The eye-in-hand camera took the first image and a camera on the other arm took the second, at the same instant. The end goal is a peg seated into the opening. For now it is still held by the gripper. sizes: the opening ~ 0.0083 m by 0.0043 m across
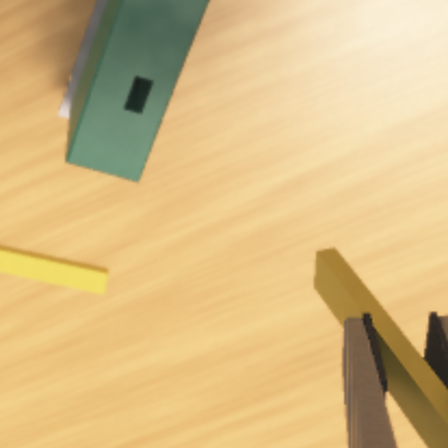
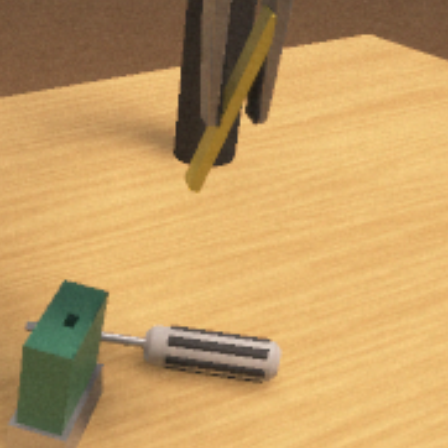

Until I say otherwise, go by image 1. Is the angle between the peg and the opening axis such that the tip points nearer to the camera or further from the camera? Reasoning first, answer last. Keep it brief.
Tip at (323, 265)
30 mm back along its center line: (407, 378)
If it were straight, that would be at (369, 375)
The difference has a component of 16.8 px further from the camera
At about 5.17 px/mm, that's 16.8 / 5.17 = 3.2 mm
Its rear end leans asin(3.2 / 30) = 6° that way, so its tip points nearer to the camera
Final answer: nearer

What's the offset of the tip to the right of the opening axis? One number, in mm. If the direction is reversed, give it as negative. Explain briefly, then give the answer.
Tip at (323, 265), opening at (138, 95)
Gap along the axis ≈ 57.2 mm
Pushed straight in, it lands at (265, 136)
Its miss has a component of 110.1 px to the right
Scale that way ≈ 4.5 px/mm
Offset = 110.1 / 4.5 = 24.5 mm
Final answer: +24.5

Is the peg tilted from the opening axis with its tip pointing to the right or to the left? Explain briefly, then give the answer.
Tip at (323, 265)
30 mm back along its center line: (407, 378)
If it were straight, that would be at (369, 375)
The difference has a component of 37.6 px to the right
At about 6.88 px/mm, that's 37.6 / 6.88 = 5.5 mm
Its rear end leans asin(5.5 / 30) = 11° that way, so its tip points to the left
Final answer: left

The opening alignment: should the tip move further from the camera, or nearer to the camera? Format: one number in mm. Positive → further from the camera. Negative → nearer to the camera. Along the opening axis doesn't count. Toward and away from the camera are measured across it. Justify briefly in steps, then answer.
Image 1: tip at (323, 265), opening at (138, 95)
Image 2: tip at (191, 185), opening at (70, 320)
Let g be the gap along the axis, d the offset away from image 1's camera, and s the offset to the right in image 1
s ≈ 24.5 mm
In image 1 it looks 31.8 mm out along the axis: 0.34 g + 0.92 d - 0.18 s = 31.8
In image 2 it looks 43.9 mm out along the axis: 0.83 g - 0.5 d + 0.22 s = 43.9
Solving: g = 57.3 mm, d = 18.2 mm
Final answer: -18.2

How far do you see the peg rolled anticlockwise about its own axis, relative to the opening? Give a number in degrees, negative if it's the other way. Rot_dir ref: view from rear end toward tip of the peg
+23

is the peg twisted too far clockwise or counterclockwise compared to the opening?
counterclockwise
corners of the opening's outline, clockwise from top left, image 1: (135, 75), (154, 81), (141, 114), (123, 109)
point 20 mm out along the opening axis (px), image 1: (142, 128)
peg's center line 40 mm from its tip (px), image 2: (255, 48)
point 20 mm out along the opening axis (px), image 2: (77, 270)
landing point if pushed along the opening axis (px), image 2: (154, 344)

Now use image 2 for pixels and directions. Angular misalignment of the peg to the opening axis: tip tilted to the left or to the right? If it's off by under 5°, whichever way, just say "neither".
left

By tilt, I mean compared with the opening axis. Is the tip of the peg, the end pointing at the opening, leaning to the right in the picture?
No
